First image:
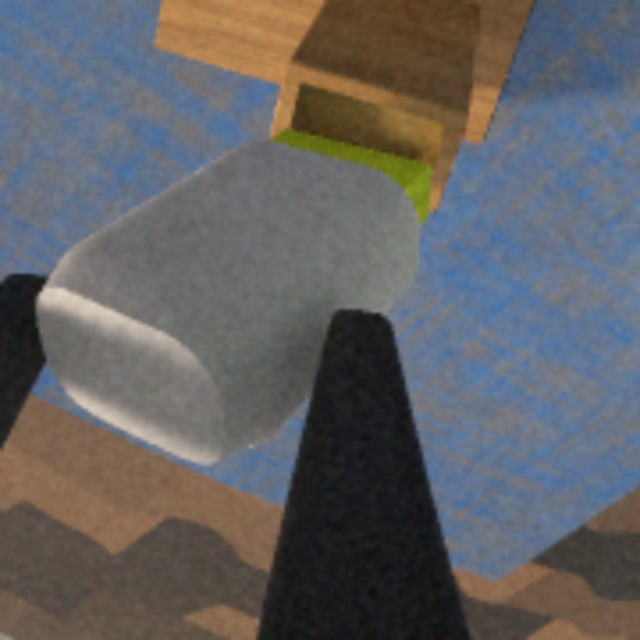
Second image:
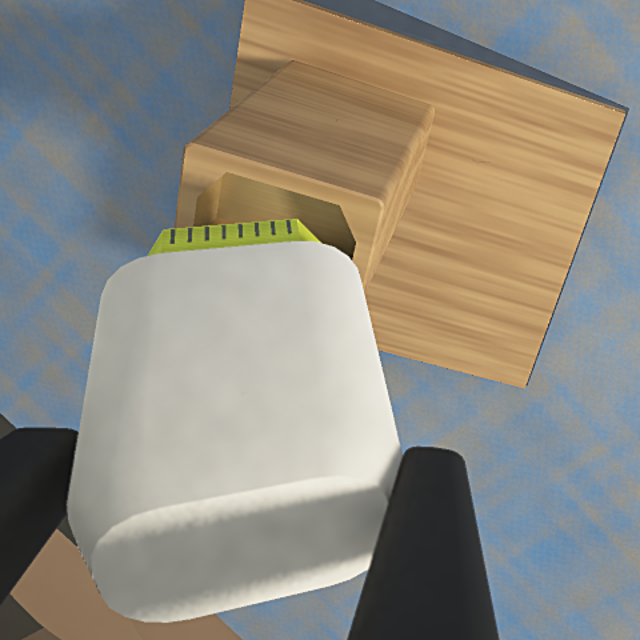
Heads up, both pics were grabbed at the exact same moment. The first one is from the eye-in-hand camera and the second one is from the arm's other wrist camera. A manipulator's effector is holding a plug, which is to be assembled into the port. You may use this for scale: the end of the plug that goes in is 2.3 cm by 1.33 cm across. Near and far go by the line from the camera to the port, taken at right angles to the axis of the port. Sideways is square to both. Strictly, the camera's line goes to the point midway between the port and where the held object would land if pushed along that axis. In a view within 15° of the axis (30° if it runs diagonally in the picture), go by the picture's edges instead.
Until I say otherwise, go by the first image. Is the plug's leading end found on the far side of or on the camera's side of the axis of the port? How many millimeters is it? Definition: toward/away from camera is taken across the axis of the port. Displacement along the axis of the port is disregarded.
0.2 mm to the far side
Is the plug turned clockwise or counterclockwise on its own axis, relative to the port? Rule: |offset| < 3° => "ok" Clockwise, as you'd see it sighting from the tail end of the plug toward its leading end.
Counterclockwise
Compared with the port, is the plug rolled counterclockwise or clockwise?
Counterclockwise
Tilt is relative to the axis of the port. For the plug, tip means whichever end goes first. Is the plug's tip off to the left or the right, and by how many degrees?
The right, 21°
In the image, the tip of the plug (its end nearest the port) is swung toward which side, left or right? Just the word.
right
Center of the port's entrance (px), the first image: [363, 141]
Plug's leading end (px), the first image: [356, 188]
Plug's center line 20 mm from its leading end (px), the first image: [278, 250]
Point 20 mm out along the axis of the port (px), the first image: [341, 213]
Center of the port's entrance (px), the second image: [276, 228]
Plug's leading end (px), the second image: [238, 264]
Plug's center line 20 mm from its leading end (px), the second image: [243, 355]
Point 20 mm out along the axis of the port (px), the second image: [226, 293]
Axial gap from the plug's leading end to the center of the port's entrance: 12.8 mm
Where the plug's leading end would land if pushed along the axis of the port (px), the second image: [269, 224]
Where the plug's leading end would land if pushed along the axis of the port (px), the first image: [369, 144]
